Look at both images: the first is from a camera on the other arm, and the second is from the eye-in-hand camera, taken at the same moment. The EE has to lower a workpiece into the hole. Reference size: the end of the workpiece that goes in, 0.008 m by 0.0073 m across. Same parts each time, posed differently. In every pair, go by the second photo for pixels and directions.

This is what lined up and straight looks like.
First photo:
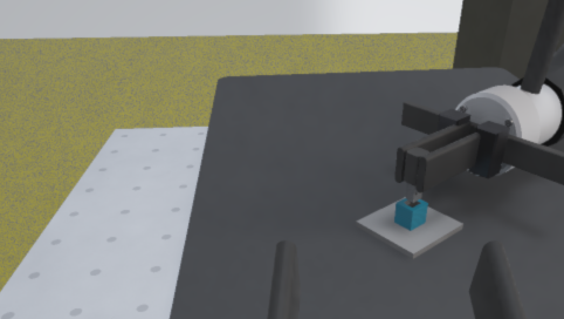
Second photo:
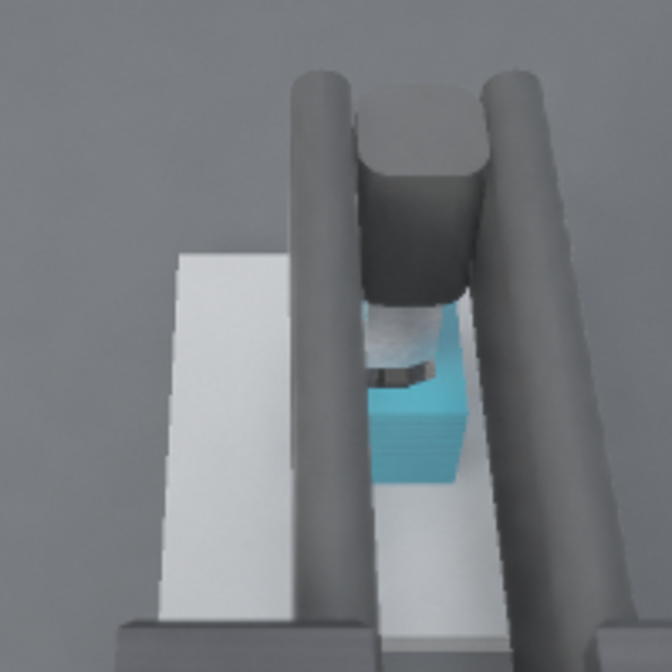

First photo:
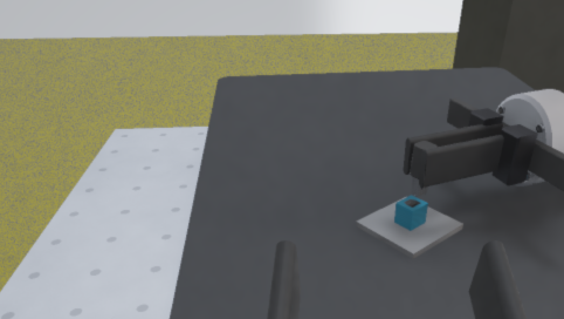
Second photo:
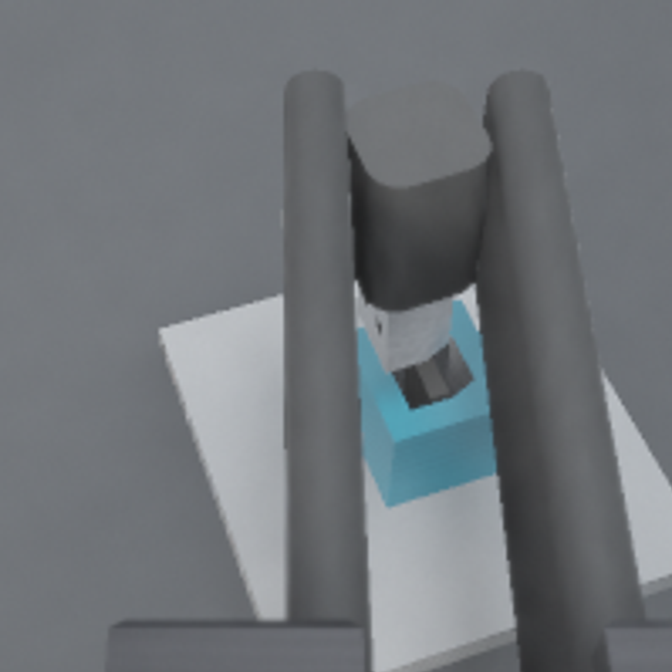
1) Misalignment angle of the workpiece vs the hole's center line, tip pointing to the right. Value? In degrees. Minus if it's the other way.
2
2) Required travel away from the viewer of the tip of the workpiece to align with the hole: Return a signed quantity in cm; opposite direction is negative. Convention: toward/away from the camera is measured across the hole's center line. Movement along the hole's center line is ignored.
0.17
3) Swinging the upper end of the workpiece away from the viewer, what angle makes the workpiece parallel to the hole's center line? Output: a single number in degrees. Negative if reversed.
2
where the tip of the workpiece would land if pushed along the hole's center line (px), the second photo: [399, 376]

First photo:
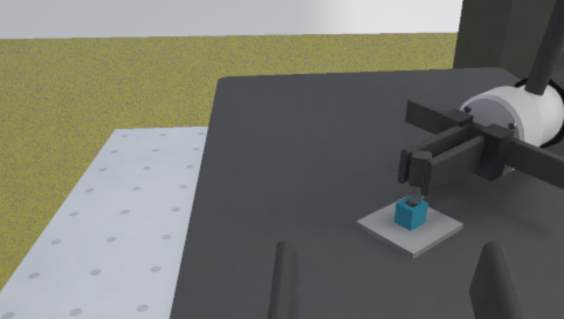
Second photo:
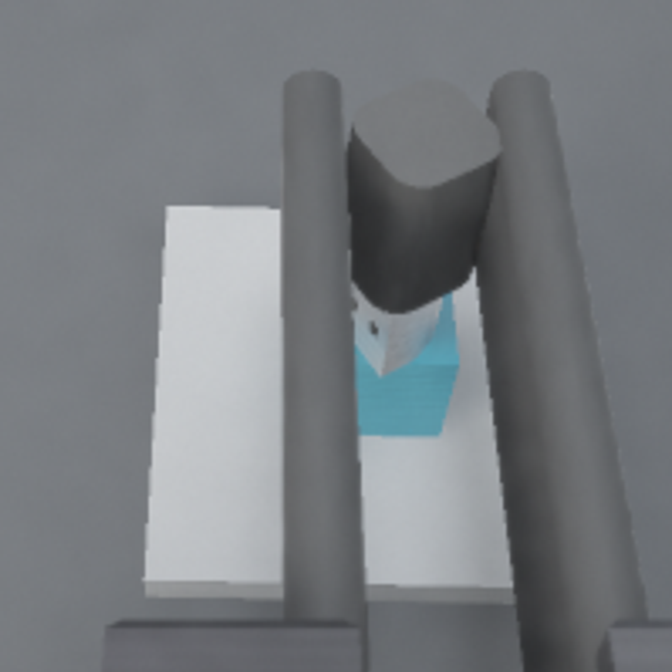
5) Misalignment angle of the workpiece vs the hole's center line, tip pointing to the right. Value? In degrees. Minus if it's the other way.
0
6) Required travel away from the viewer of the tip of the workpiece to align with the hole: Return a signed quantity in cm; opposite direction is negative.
0.38
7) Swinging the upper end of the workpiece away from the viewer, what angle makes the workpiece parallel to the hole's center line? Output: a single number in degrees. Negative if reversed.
0
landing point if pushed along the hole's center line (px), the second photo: [387, 335]

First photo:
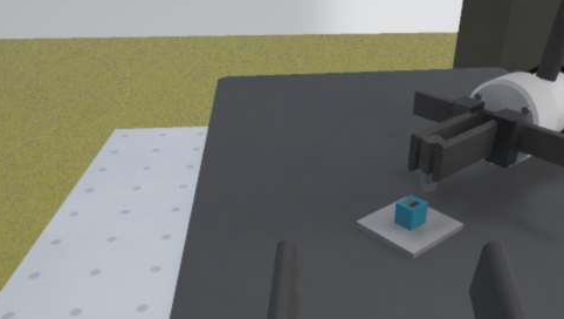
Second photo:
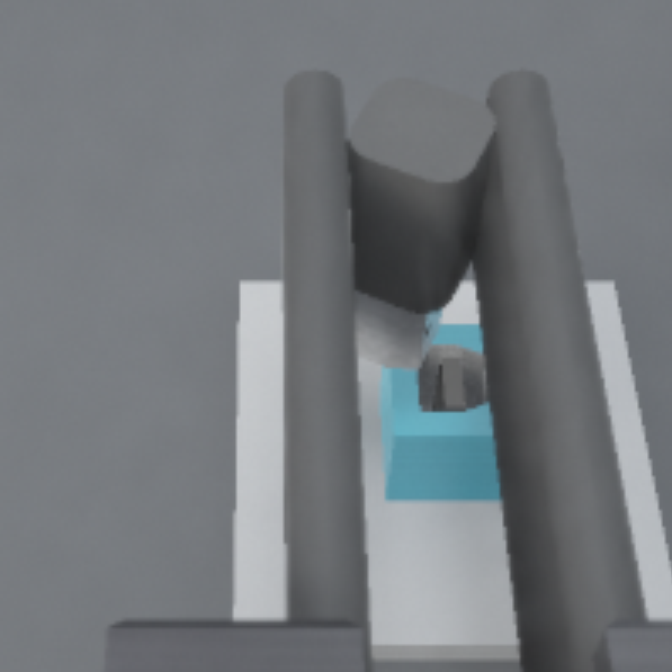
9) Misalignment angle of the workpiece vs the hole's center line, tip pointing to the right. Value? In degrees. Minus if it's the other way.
0
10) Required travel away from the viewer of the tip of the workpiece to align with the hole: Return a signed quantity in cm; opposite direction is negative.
0.45
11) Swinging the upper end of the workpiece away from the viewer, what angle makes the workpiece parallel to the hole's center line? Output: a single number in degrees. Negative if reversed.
0
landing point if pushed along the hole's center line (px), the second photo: [387, 402]
